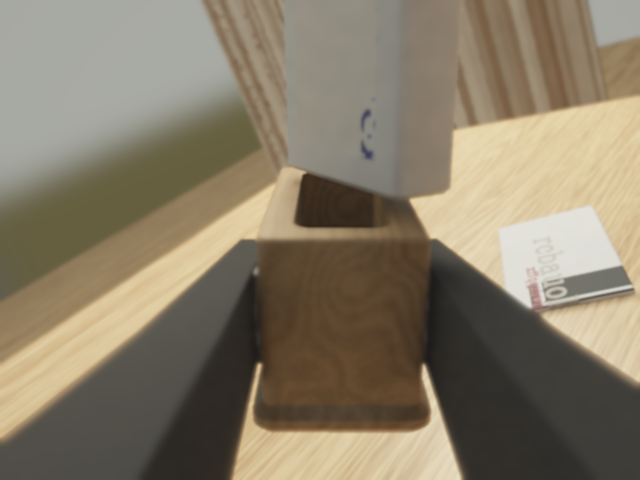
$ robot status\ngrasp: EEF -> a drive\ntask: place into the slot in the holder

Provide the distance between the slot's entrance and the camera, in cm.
9.2 cm

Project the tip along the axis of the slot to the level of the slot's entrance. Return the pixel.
(359, 191)

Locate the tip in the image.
(359, 179)

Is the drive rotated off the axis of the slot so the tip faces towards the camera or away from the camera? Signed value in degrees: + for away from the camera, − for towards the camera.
-1

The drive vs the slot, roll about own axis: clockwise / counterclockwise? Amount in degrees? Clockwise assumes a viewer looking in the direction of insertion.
Counterclockwise, 30°

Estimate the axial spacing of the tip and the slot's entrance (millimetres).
2.1 mm

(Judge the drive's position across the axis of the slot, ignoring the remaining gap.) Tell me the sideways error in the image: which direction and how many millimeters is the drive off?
Right, 3.2 mm

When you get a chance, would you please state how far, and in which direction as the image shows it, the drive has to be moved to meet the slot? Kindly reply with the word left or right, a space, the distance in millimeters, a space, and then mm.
left 3.2 mm

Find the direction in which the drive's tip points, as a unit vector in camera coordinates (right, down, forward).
[0.01, 0.95, 0.30]

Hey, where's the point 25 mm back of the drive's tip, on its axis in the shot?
(361, 13)

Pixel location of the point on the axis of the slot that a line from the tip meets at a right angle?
(339, 182)

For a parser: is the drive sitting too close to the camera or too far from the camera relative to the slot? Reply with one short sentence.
It is too far from the camera.

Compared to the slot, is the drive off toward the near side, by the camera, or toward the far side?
Toward the far side, 2.2 mm.

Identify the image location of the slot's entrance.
(339, 194)
